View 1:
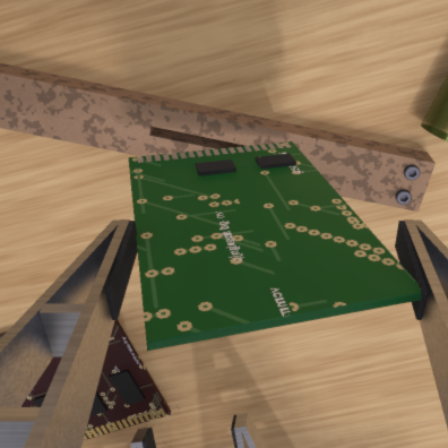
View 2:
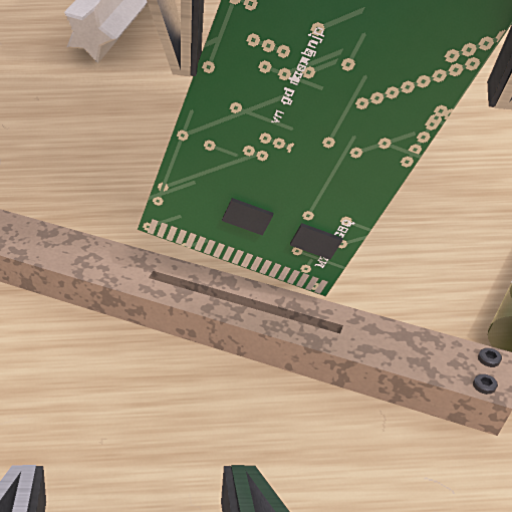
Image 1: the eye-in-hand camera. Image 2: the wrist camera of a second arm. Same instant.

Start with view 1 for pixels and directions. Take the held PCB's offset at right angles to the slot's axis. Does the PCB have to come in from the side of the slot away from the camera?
No
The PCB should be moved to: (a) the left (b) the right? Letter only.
b
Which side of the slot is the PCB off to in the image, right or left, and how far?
Left, 3.6 mm
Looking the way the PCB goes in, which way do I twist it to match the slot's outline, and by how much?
Clockwise, 12°
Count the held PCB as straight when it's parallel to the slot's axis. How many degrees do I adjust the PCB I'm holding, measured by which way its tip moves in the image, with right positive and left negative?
15°
